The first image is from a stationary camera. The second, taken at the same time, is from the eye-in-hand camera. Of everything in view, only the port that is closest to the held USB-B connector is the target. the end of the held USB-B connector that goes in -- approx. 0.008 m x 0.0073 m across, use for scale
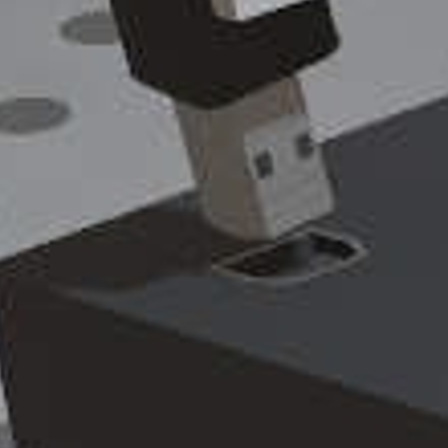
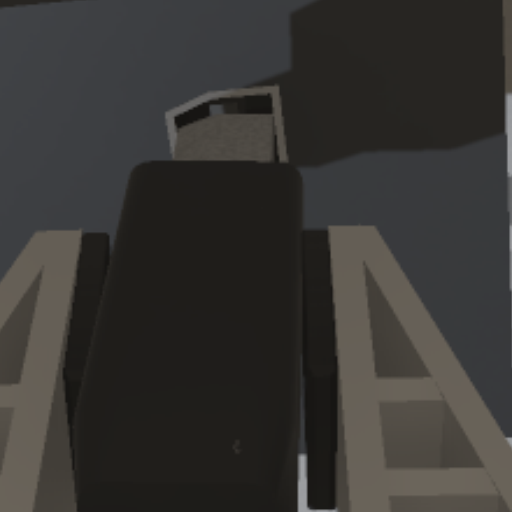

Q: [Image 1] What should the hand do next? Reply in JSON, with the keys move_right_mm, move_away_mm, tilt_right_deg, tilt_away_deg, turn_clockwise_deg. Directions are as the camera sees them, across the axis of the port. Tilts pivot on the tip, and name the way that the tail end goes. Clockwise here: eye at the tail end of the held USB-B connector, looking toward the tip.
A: {"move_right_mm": 0.7, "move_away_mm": 0.4, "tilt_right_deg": 5, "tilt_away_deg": 5, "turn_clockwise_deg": -5}
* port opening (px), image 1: (295, 258)
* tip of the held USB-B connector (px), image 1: (278, 215)
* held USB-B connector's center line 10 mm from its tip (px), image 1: (243, 91)
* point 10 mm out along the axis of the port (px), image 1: (272, 129)
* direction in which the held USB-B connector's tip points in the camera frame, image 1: [0.24, 0.87, 0.42]
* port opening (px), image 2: (227, 143)
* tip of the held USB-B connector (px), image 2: (226, 160)
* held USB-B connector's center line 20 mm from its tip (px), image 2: (211, 290)
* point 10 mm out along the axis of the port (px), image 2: (226, 215)
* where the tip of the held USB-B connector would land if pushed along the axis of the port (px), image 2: (227, 135)
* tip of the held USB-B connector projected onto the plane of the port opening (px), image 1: (286, 262)
